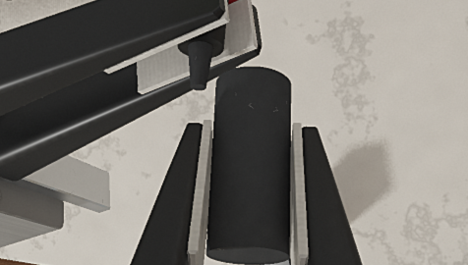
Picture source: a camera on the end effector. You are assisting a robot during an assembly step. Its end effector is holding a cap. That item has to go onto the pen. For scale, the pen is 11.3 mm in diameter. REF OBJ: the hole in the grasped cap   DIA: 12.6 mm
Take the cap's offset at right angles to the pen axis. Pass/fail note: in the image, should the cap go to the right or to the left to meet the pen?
To the left
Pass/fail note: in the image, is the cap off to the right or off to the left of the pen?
Off to the right
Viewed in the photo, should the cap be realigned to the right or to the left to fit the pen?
Left
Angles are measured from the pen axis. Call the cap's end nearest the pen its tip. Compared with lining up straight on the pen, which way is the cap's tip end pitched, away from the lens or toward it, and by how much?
Away from the lens, 3°
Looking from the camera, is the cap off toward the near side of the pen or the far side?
Near side
